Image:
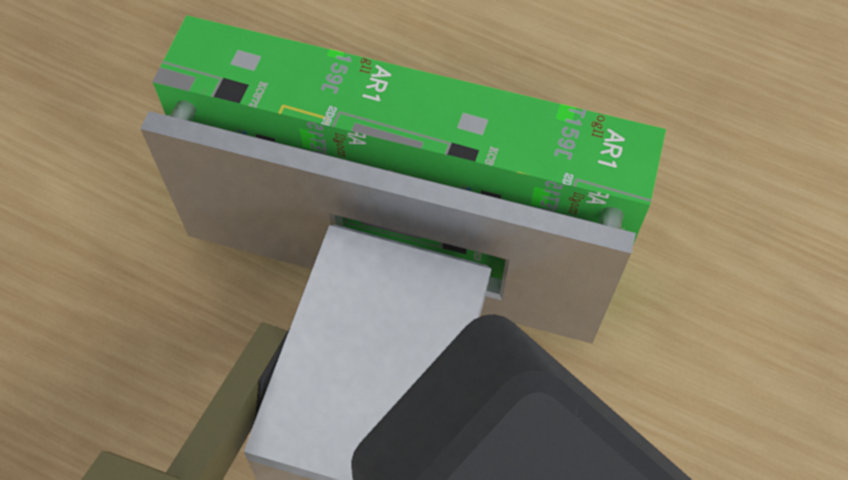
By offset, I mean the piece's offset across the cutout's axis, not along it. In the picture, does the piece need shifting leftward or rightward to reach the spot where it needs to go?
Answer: It needs shifting rightward.
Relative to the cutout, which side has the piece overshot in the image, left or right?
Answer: Left
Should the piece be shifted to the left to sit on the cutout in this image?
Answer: No
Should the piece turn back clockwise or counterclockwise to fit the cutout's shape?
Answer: counterclockwise
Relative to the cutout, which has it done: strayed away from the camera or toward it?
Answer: toward
